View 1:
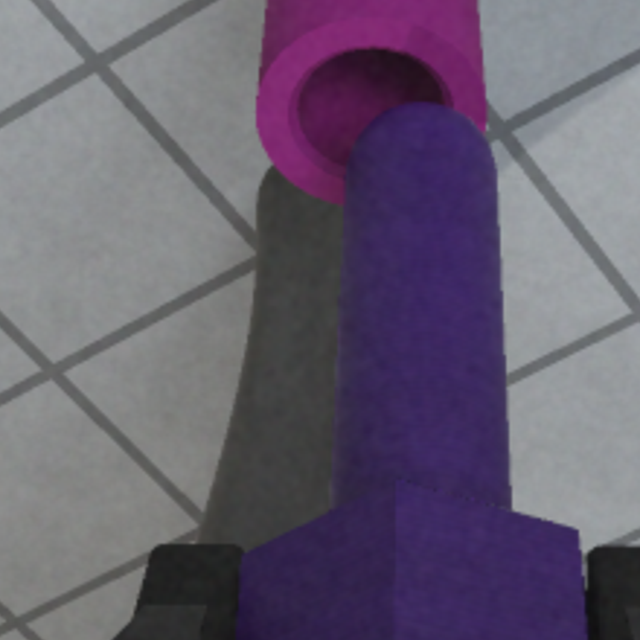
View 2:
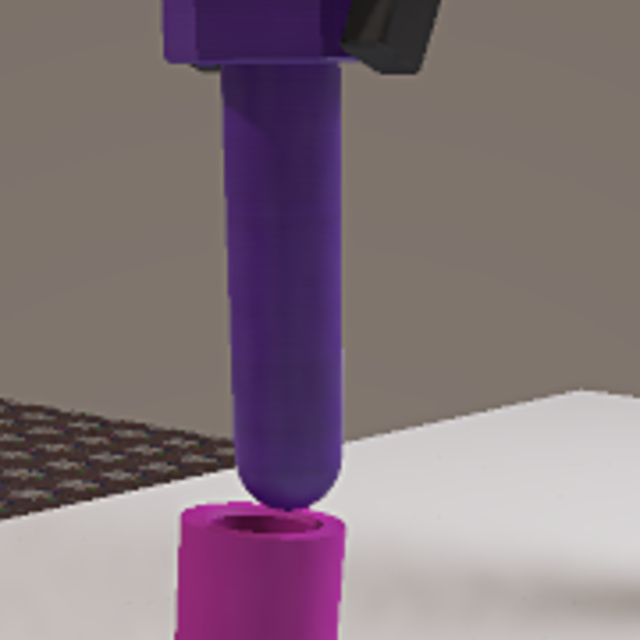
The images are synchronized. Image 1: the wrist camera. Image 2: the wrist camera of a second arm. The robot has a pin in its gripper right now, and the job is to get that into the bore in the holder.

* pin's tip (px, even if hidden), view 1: [421, 128]
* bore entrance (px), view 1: [371, 116]
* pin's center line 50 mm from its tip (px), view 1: [420, 575]
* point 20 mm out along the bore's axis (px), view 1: [370, 247]
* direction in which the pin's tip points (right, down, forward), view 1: [0.01, -0.62, 0.78]
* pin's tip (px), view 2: [289, 508]
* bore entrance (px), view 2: [263, 520]
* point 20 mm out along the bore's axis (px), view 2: [273, 362]
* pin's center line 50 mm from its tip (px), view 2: [280, 78]
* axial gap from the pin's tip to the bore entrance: 2.4 mm
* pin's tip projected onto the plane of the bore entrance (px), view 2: [288, 527]
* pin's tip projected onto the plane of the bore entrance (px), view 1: [421, 114]

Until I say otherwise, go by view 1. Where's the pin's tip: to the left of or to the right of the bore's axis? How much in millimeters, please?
right, 4.7 mm

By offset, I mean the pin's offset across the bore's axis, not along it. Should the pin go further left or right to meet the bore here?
left

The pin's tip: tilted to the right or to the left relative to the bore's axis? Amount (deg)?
right, 1°

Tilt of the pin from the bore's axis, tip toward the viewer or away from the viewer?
toward

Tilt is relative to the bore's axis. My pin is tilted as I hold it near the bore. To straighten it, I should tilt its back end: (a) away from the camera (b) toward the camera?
b

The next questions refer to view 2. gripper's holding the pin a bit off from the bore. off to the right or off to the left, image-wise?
to the right

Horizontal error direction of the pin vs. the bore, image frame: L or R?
R
